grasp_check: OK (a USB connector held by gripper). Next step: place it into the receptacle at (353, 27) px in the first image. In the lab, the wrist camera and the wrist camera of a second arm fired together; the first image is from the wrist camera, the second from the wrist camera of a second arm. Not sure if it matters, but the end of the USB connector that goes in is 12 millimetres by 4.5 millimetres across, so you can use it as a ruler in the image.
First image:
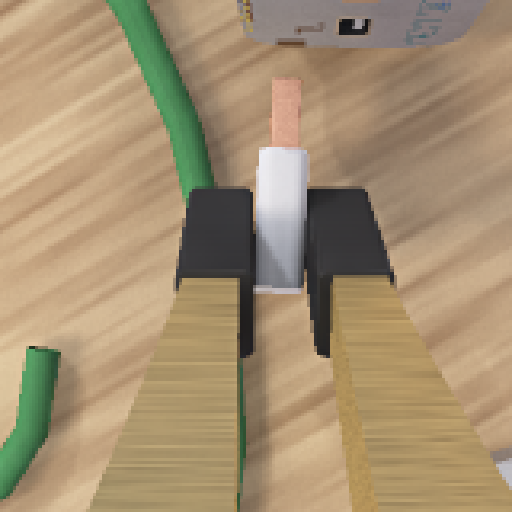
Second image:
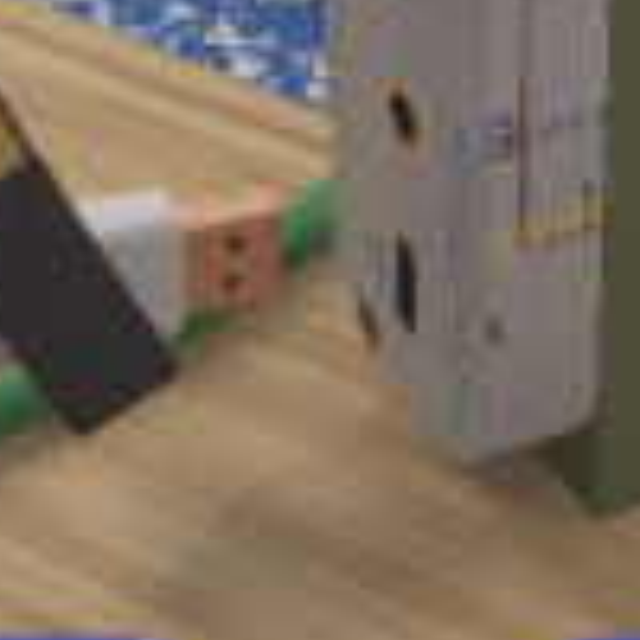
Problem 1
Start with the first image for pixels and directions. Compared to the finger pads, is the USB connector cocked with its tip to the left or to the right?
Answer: right
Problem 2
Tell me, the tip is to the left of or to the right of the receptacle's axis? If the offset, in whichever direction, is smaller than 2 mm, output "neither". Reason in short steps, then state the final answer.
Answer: Tip at [286, 86], receptacle at [353, 27]
Gap along the axis ≈ 10.6 mm
Pushed straight in, it lands at [286, 24]
Its miss has a component of 67.2 px to the left
Scale that way ≈ 5.96 px/mm
Offset = 67.2 / 5.96 = 11.3 mm
Answer: left
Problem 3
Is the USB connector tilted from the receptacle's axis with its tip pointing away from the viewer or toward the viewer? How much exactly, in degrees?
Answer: 5 deg away
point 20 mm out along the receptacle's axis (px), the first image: [354, 144]
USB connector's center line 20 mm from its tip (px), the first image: [280, 205]
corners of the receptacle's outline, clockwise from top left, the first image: [340, 18], [370, 19], [366, 35], [337, 35]
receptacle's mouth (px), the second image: [407, 285]
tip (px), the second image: [274, 241]
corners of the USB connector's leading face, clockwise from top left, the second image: [270, 185], [285, 209], [279, 295], [264, 271]
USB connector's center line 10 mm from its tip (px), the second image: [189, 258]
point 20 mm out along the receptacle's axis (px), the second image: [238, 338]
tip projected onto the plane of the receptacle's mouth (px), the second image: [362, 214]
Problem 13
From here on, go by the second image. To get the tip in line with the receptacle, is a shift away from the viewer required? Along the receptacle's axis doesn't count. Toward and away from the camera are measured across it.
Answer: no
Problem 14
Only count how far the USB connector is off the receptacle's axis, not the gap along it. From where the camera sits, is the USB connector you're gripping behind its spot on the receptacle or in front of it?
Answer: Behind
